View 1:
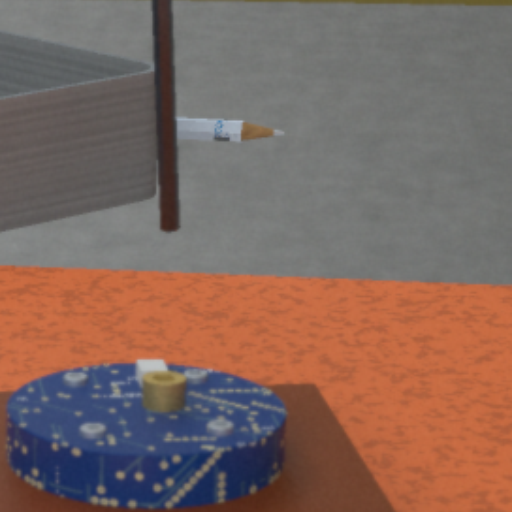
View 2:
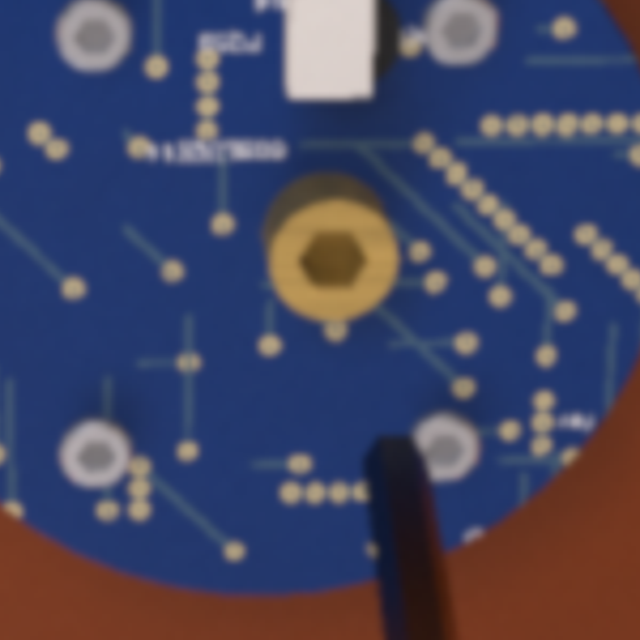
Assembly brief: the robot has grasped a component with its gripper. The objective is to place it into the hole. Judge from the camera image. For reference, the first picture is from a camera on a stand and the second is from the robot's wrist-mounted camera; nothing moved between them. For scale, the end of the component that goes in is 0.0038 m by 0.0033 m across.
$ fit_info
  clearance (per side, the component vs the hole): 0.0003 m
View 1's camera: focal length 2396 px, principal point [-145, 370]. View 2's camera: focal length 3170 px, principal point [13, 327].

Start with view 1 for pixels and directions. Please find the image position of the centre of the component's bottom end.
[170, 230]
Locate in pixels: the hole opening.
[164, 377]
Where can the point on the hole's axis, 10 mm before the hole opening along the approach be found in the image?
[165, 328]
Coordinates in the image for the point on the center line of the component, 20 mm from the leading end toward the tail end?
[166, 127]
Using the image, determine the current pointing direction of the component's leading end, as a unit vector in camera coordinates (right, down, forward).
[0.08, 0.94, 0.32]
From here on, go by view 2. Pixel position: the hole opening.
[334, 261]
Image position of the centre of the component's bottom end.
[394, 459]
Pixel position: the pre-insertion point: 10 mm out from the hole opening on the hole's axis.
[350, 318]
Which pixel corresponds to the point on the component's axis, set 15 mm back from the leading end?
[412, 578]
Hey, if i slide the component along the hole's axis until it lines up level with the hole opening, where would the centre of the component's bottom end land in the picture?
[339, 269]
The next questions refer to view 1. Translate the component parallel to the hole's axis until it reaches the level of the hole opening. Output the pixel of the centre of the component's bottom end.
[166, 378]
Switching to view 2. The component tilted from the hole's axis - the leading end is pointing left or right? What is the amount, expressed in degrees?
3° right
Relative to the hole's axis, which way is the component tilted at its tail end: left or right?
Left
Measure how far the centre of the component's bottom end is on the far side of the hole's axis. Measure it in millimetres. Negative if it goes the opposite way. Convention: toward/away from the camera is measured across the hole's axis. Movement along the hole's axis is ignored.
0.7
